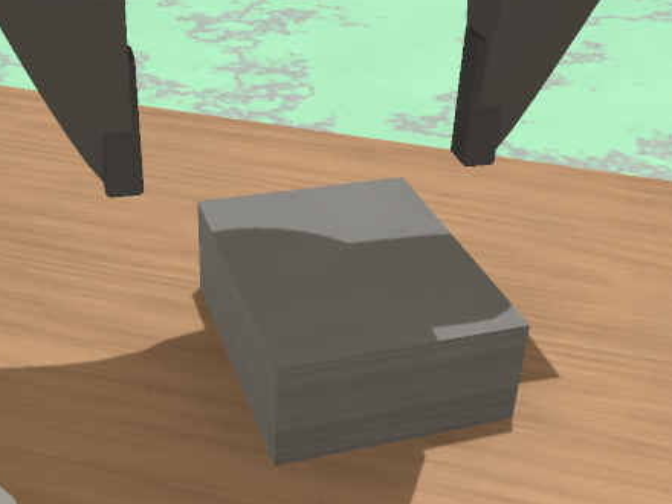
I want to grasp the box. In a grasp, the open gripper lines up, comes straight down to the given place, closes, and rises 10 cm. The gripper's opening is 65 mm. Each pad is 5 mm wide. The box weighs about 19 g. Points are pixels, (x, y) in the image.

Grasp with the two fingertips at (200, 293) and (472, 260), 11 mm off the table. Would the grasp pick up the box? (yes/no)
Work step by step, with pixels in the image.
Way in: clear.
The fingers overlap it by 12 mm from their tips.
Width at the pads: 50 mm
Once gripped, the pads press on it head-on.
Weight: about 19 g
Center of mass: (346, 303), 12 mm horizontally from the middle of where it's gripped
The pads can hold that.
Answer: yes
